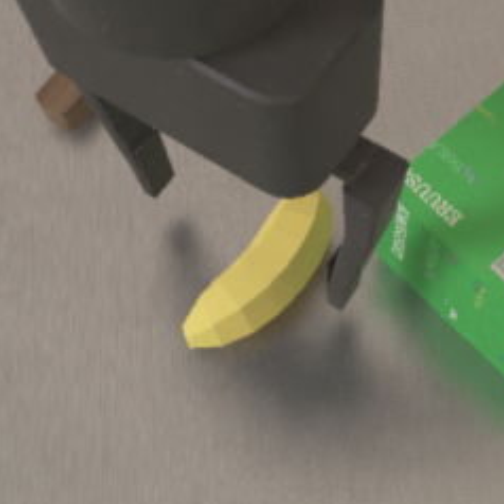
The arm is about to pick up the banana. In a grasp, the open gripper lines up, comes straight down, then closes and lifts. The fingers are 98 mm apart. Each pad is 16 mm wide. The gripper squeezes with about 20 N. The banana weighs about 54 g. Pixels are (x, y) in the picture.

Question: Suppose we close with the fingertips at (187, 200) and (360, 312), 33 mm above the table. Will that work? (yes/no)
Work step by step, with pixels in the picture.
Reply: Way in: clear.
Between the pads: nothing. They close 4 mm short of it.
Answer: no
